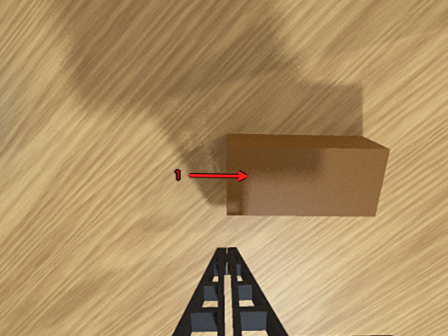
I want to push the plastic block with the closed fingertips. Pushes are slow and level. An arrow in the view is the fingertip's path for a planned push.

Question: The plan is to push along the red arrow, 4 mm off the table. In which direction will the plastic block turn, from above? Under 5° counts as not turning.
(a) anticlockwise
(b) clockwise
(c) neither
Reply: c
